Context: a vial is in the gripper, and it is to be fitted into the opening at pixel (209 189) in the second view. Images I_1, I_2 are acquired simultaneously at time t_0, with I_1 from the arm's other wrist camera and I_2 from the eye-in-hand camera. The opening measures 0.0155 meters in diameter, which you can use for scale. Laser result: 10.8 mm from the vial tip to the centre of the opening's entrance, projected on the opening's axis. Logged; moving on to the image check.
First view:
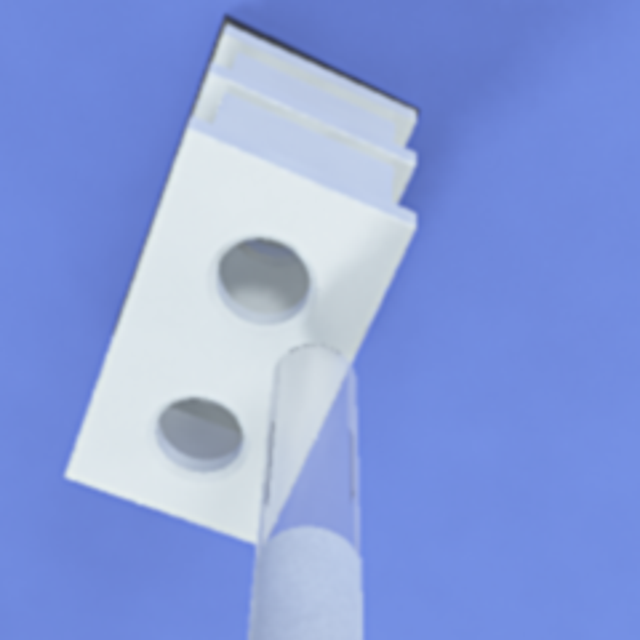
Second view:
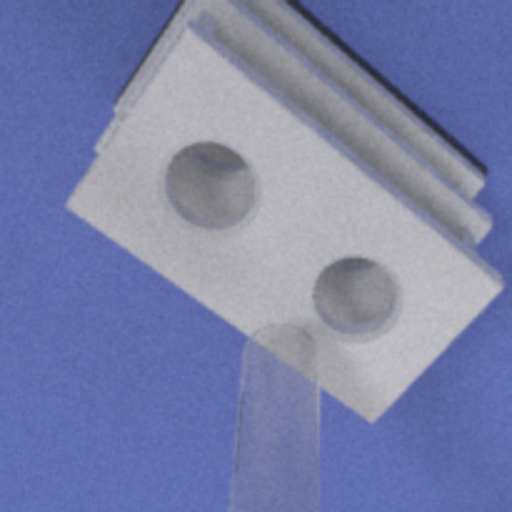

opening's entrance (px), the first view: (198, 439)
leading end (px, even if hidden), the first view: (313, 380)
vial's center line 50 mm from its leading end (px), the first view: (308, 553)
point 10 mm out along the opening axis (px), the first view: (191, 471)
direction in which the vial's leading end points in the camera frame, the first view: [-0.07, -0.57, 0.82]
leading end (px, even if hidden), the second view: (281, 354)
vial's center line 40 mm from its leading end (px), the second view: (274, 496)
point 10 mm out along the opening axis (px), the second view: (202, 213)
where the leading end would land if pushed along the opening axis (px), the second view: (284, 325)
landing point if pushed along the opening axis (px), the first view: (317, 348)

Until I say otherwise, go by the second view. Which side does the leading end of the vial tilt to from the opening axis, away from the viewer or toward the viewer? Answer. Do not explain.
toward

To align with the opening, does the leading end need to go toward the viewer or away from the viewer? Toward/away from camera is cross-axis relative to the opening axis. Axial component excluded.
toward

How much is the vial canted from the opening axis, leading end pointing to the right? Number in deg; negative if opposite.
-3

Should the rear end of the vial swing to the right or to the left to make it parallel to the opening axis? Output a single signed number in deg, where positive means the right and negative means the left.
-3

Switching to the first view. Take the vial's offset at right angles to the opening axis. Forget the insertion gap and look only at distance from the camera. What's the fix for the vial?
Move it away from the camera.

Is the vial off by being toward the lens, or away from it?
Toward the lens, 22 mm.
